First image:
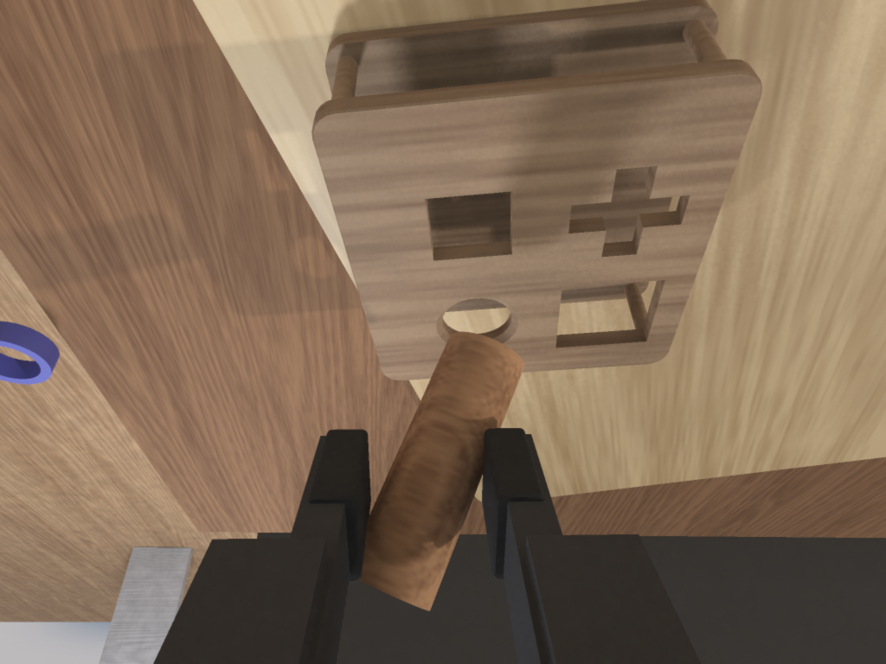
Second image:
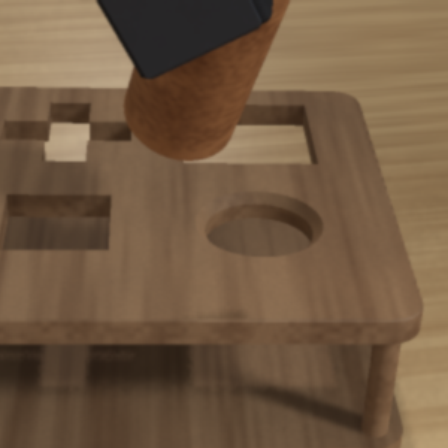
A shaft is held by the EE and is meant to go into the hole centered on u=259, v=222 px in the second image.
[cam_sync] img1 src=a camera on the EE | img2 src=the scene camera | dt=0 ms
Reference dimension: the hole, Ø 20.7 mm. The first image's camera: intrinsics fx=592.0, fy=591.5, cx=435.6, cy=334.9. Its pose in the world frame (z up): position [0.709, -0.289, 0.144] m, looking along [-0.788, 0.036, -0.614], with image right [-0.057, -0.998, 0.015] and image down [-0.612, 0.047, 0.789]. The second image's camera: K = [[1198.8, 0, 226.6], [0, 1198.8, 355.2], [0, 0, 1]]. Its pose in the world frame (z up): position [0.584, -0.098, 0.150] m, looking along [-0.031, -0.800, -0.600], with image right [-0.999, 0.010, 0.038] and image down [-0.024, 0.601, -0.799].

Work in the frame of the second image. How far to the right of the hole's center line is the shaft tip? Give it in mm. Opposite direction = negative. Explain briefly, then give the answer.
Tip at (179, 114), hole at (259, 222)
Gap along the axis ≈ 21.4 mm
Pushed straight in, it lands at (177, 217)
Its miss has a component of 81.8 px left
Scale that way ≈ 5.26 px/mm
Offset = 81.8 / 5.26 = 15.6 mm
Final answer: -15.6
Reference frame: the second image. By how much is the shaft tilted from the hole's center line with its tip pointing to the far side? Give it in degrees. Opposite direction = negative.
25
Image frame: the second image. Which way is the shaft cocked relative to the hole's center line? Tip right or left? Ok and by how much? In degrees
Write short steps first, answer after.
Tip at (179, 114)
10 mm back along its center line: (192, 78)
If it were straight, that would be at (180, 61)
The difference has a component of 13.4 px right
At about 5.77 px/mm, that's 13.4 / 5.77 = 2.3 mm
Its back end leans asin(2.3 / 10) = 13° that way, so its tip points left
Final answer: 13° left
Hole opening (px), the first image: (477, 325)
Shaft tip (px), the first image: (486, 352)
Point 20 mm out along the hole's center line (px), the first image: (481, 382)
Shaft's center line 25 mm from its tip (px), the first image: (448, 443)
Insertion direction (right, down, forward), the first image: [-0.02, -0.79, 0.61]
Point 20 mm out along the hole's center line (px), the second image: (265, 126)
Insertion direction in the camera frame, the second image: [-0.04, 0.80, 0.60]
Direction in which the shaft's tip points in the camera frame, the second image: [-0.26, 0.45, 0.85]
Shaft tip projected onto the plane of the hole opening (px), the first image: (480, 290)
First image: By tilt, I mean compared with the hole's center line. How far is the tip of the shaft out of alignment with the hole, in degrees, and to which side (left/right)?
25 degrees, right
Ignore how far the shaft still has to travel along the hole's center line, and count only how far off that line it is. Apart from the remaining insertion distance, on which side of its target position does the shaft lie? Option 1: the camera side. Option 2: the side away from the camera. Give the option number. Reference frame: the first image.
1
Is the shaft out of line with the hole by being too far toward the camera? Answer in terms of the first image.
Yes
